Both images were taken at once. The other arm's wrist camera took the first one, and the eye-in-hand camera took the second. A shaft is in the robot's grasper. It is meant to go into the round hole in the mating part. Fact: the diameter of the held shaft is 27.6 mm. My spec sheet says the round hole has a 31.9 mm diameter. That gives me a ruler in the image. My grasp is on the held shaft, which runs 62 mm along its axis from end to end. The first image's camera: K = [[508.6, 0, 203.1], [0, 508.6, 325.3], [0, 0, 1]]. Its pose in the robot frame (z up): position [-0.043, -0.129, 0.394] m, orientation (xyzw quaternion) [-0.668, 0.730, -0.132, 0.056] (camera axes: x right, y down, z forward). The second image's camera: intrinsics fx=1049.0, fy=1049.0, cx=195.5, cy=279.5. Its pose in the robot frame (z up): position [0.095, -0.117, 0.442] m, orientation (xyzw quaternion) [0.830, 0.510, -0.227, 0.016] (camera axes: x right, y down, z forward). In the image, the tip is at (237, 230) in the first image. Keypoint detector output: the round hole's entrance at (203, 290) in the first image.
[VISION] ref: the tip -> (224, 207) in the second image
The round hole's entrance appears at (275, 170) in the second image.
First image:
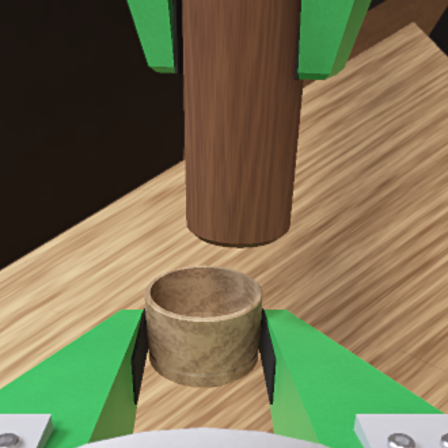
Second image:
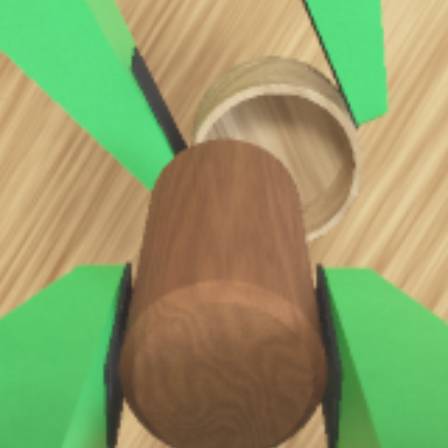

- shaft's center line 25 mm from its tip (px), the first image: (241, 133)
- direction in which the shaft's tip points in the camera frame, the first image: [0.00, 0.85, 0.53]
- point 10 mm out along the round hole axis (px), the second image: (277, 187)
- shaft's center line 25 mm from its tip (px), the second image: (224, 263)
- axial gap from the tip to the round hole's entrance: 20.3 mm
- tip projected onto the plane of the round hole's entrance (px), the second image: (225, 169)
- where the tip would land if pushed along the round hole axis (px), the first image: (235, 297)
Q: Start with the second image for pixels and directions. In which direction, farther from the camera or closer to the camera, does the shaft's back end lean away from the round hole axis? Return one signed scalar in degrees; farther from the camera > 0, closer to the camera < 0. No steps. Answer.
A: 0
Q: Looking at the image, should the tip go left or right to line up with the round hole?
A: right
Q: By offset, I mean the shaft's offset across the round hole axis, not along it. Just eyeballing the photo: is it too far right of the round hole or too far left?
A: It's too far left.
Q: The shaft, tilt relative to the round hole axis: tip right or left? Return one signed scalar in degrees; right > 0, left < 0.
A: 0
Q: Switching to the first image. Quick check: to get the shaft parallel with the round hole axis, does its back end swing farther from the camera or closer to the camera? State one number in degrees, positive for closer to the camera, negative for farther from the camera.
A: 0
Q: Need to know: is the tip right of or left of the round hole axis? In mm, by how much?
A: 9.3 mm right
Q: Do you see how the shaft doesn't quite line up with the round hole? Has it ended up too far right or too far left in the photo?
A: It's ended up too far right.
